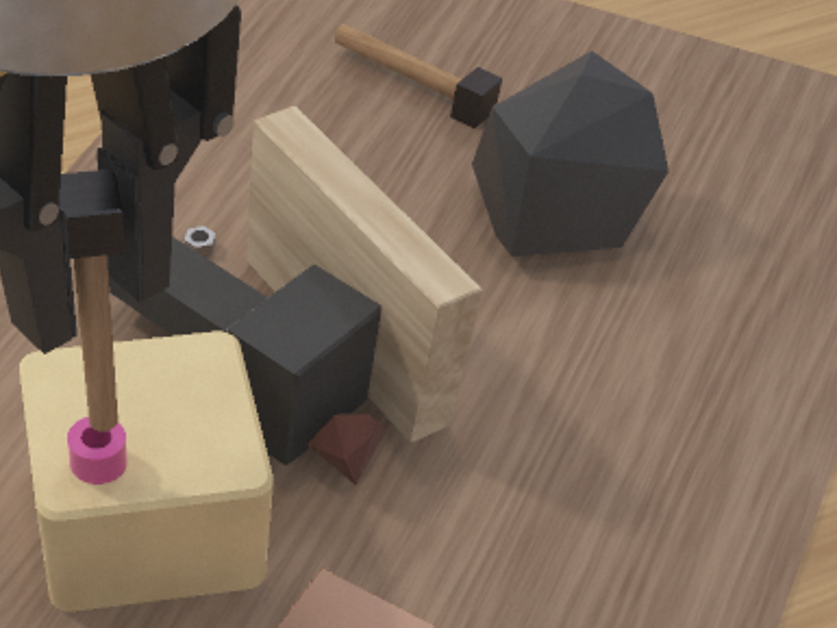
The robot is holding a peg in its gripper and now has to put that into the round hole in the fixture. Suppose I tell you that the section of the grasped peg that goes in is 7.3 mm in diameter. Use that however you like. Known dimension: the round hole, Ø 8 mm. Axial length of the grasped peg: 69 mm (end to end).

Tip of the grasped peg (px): (103, 420)
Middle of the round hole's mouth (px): (96, 437)
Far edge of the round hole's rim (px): (95, 425)
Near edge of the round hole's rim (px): (97, 448)
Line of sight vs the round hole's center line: 43°
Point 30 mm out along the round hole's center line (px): (89, 350)
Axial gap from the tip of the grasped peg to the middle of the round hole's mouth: 8 mm
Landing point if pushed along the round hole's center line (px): (105, 441)
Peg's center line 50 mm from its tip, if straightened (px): (91, 261)

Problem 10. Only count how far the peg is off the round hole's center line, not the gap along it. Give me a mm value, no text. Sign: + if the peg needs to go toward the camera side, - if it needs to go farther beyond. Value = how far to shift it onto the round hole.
-2

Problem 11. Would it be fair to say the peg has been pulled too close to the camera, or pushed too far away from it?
pulled

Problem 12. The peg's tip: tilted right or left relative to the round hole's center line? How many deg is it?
0°

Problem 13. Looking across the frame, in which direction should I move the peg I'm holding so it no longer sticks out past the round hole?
To the left.
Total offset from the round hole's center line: 3 mm
